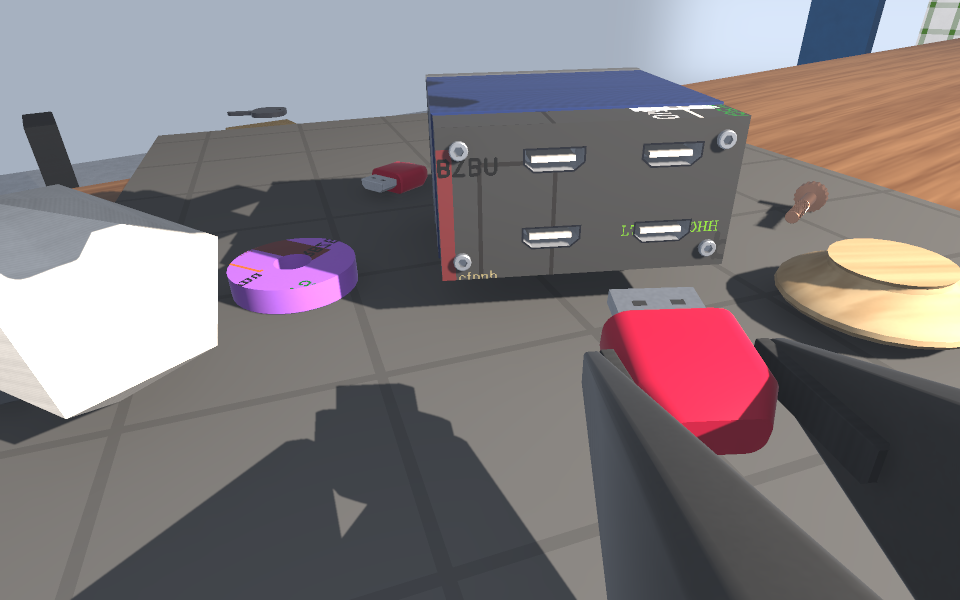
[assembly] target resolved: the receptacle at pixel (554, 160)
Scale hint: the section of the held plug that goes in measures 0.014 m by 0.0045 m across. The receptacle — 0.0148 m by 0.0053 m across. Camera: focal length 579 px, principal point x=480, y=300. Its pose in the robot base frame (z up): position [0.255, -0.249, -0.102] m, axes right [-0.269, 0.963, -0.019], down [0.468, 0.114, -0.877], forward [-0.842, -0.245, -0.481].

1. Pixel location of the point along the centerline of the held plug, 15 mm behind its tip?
x=678, y=358

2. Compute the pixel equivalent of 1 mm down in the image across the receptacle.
4.0

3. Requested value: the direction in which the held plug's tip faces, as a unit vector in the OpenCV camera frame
[-0.05, -0.59, 0.81]

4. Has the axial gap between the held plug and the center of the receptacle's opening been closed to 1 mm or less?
No

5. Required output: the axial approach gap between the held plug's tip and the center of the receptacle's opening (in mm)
58

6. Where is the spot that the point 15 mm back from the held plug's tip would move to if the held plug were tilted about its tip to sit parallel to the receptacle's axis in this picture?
x=684, y=347

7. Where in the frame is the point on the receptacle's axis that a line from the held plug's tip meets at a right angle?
x=630, y=256

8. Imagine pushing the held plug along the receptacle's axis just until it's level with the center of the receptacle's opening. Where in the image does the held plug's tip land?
x=568, y=190

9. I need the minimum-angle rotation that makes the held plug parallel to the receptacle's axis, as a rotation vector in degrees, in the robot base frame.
[3, -7, 3]

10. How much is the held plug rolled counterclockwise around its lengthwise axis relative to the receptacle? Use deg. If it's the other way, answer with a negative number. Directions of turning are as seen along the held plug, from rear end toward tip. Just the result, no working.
-1

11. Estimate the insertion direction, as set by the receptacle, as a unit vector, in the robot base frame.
[-0.93, -0.36, 0.00]

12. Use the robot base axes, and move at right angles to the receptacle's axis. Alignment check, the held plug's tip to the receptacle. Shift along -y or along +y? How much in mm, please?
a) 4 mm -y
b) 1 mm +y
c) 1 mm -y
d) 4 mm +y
a

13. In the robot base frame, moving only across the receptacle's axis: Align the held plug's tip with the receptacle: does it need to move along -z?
No

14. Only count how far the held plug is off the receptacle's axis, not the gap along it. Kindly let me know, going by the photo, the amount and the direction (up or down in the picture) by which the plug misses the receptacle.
Down, 8 mm

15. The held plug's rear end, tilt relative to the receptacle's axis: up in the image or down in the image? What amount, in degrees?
8° down

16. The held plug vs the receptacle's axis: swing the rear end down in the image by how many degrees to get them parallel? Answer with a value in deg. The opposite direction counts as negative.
-8

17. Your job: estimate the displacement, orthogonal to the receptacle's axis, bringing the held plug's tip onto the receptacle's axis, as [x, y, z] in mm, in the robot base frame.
[1.4, -3.7, 7.9]

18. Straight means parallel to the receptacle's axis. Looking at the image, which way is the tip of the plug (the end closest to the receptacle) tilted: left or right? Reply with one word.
right

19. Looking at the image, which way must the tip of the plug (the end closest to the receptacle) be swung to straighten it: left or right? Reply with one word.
left

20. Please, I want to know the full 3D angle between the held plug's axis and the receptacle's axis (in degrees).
8

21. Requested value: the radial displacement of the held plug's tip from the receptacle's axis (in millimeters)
9
